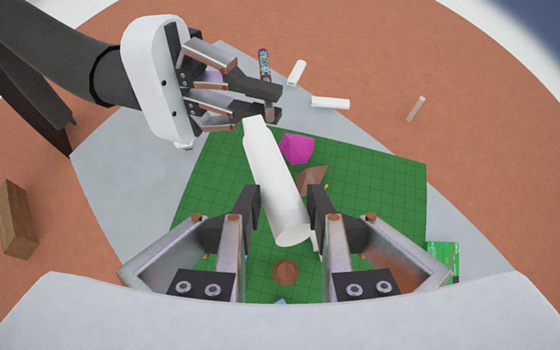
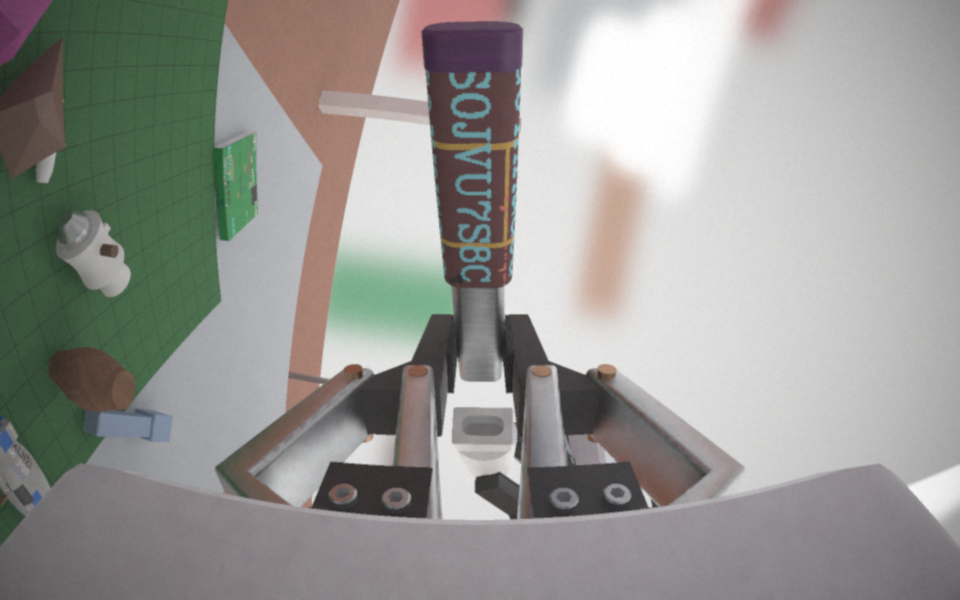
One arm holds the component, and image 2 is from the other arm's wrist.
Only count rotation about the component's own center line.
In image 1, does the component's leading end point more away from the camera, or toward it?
Away
